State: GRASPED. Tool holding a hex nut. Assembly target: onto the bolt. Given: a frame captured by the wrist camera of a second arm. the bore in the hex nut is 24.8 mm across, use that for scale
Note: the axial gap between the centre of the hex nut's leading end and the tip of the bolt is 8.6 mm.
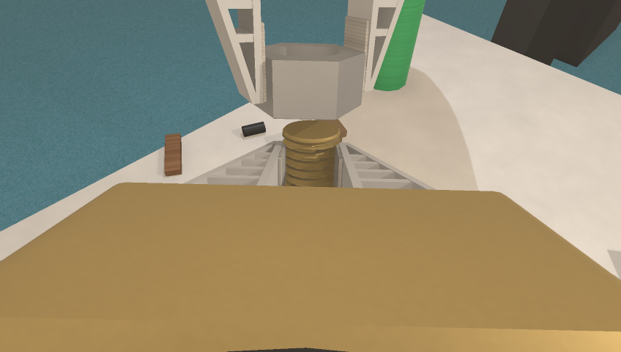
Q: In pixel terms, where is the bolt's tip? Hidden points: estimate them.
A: [311, 129]
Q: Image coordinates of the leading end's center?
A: [305, 104]
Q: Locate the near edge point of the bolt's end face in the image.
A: [311, 139]
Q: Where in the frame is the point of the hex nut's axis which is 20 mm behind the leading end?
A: [306, 52]
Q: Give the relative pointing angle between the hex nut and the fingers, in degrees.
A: 0°
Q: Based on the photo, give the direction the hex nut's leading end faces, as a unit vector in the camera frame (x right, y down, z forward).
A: [-0.02, 0.89, 0.46]
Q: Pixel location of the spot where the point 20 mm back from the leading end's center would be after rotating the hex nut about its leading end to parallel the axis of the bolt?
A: [306, 52]
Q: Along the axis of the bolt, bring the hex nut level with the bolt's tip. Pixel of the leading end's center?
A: [305, 124]
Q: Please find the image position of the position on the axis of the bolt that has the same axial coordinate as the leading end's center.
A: [311, 107]
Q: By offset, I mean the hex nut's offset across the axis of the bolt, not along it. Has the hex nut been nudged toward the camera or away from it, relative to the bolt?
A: Away from it
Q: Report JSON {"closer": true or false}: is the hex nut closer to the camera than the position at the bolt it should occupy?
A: {"closer": false}
